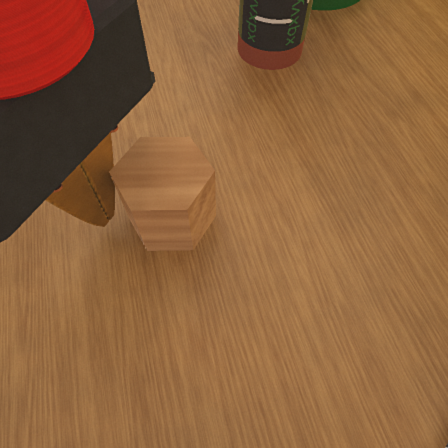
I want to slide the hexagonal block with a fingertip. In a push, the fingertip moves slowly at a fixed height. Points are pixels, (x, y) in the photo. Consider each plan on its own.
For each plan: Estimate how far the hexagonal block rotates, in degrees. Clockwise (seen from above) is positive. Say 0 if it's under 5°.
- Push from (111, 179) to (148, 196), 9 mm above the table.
0
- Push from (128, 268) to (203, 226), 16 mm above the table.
-27
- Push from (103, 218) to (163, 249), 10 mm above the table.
-48
